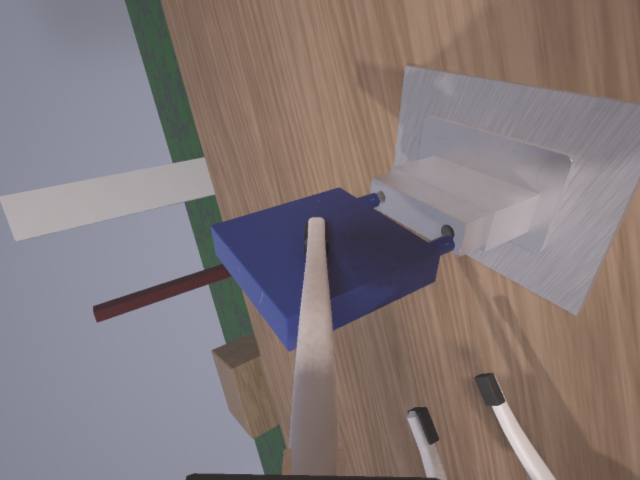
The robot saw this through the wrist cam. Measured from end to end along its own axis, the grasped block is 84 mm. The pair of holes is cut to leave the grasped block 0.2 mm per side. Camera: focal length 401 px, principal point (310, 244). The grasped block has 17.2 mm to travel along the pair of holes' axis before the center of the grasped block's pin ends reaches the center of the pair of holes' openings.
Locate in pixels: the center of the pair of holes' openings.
(411, 213)
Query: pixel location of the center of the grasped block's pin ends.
(409, 219)
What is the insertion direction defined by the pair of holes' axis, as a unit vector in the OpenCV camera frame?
[0.84, -0.28, 0.46]
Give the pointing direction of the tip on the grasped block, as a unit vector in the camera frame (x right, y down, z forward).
[0.85, -0.30, 0.43]
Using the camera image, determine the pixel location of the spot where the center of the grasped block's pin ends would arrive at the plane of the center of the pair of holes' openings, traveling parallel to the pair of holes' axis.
(434, 210)
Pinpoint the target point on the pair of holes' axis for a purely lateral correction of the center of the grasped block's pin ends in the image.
(386, 222)
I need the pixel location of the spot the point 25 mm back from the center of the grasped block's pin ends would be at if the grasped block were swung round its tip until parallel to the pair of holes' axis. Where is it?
(367, 233)
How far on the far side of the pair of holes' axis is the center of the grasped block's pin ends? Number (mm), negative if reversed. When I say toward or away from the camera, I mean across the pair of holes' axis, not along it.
-16
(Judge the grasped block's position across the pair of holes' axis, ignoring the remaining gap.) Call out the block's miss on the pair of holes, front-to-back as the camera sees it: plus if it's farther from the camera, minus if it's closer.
-16 mm
